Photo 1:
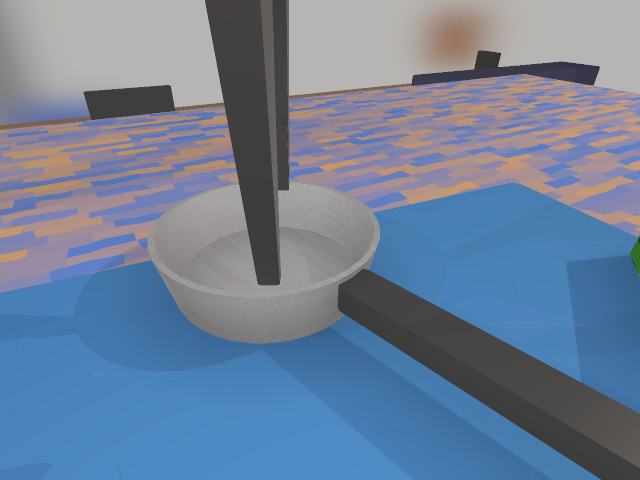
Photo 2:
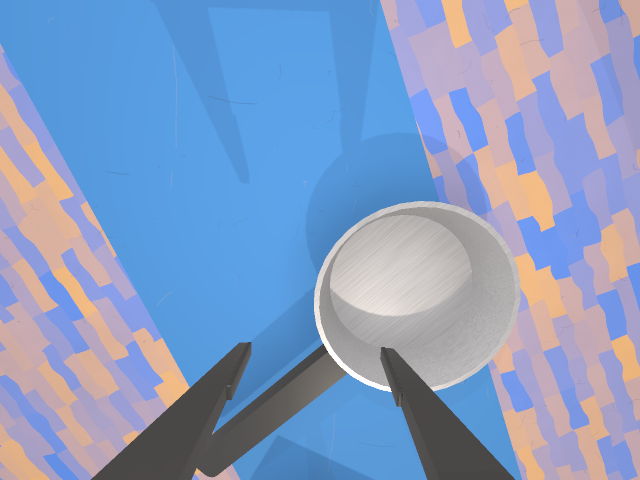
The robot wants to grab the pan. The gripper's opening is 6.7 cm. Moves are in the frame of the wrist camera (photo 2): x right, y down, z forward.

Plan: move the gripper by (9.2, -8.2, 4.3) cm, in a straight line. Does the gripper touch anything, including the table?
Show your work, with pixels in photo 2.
Path of the gripper's tip: (316, 350) to (450, 203)
Height above the table: 7.3 cm to 1.5 cm
After 8.5 cm, a finger hits the pan at (350, 237).
Answer: Yes
